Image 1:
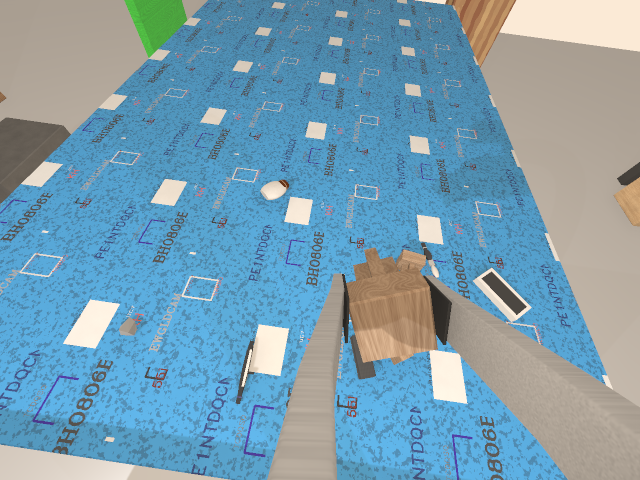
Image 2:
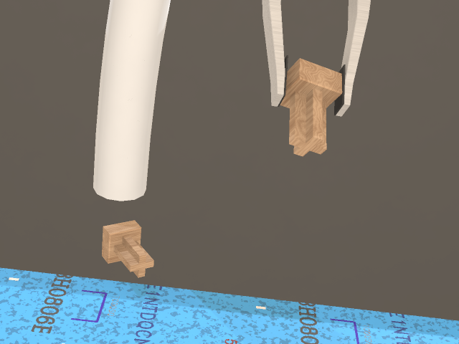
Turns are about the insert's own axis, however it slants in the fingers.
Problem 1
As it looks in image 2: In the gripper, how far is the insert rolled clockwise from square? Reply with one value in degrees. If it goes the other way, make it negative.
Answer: +16
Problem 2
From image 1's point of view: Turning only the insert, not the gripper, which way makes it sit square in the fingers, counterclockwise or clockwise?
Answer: Clockwise
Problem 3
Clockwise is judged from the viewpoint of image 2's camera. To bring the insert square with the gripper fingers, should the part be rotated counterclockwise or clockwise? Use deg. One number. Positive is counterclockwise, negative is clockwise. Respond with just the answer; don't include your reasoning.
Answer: +16
